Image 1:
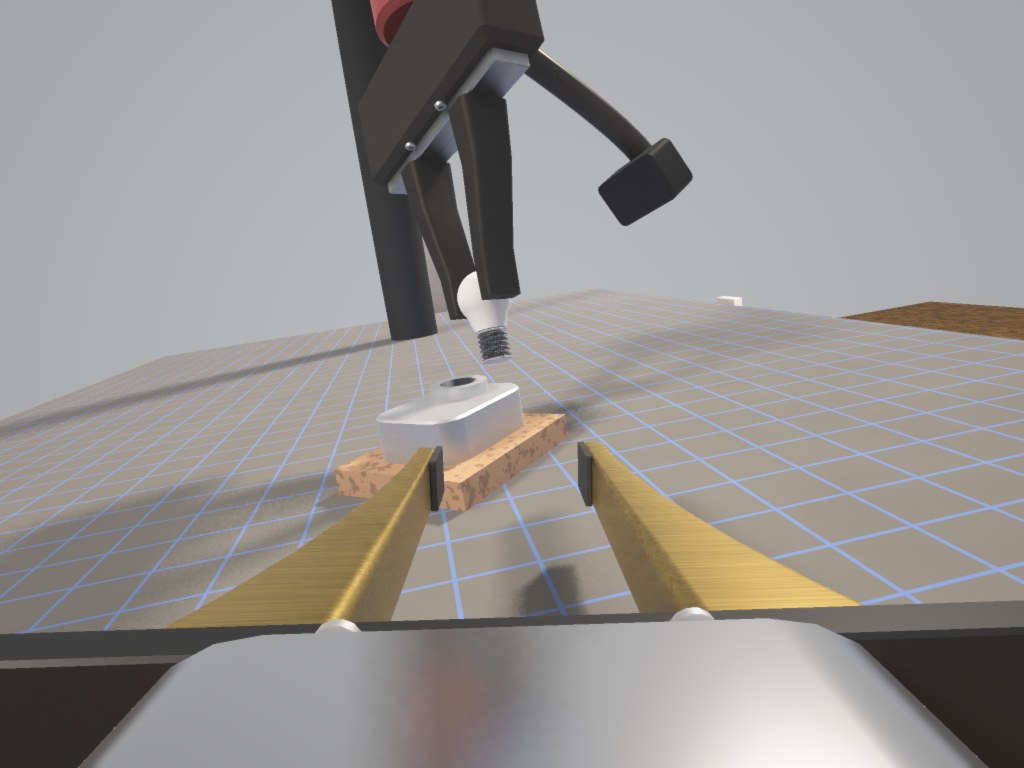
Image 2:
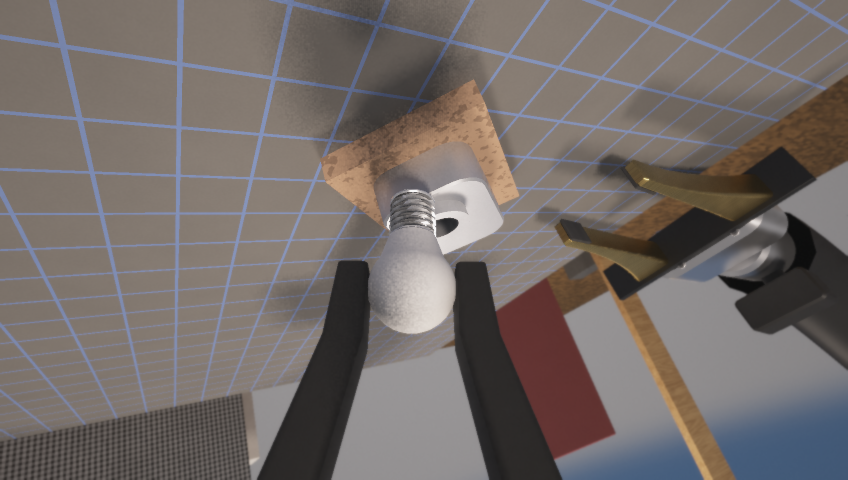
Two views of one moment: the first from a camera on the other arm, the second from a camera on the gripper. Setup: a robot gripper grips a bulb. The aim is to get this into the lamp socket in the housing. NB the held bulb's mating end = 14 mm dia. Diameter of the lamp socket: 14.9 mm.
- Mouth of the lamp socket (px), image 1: (458, 382)
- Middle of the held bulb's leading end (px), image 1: (497, 360)
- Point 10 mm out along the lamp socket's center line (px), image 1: (454, 358)
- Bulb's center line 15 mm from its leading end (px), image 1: (490, 328)
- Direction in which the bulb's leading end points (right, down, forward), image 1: [0.20, 0.98, -0.09]
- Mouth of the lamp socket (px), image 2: (439, 228)
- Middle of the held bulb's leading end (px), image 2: (412, 201)
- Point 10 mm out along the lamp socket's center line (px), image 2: (447, 252)
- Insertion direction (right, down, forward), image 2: [-0.28, -0.87, 0.41]
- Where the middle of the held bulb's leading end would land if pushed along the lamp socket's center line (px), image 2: (410, 196)
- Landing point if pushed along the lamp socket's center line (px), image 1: (498, 365)
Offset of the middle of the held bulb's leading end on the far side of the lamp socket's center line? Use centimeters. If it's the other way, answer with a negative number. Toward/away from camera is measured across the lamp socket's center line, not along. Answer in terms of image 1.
+2.3
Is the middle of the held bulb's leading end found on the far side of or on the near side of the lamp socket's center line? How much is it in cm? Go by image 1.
2.3 cm to the far side
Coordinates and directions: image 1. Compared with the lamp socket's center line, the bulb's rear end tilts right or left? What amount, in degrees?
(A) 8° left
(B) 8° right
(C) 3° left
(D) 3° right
C
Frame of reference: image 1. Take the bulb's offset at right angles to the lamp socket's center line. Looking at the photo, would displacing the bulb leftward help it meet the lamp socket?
Yes
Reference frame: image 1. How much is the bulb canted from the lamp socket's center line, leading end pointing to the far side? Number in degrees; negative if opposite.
-17
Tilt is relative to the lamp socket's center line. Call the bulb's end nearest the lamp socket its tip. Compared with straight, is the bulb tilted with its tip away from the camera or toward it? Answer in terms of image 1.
It's tilted with its tip toward the camera.
